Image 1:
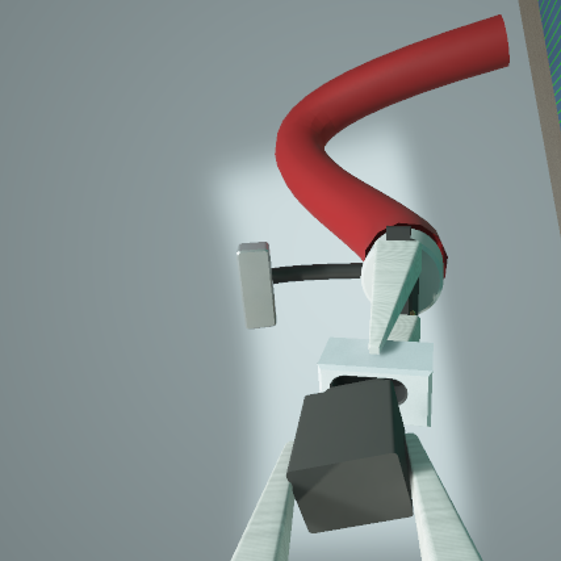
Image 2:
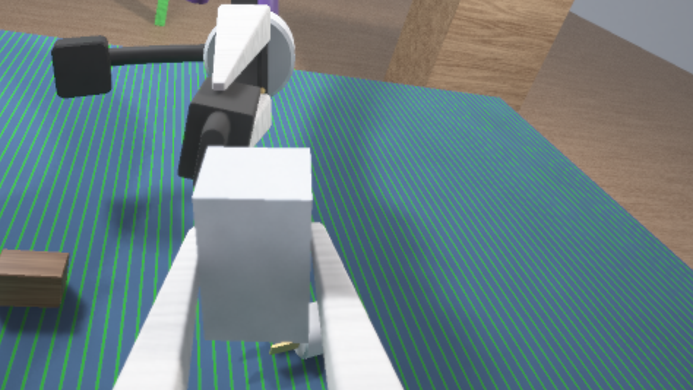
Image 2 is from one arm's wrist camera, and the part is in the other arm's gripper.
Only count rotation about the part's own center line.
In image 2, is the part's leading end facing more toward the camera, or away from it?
toward

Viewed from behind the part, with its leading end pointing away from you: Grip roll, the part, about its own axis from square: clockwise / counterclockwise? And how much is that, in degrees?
counterclockwise, 12°
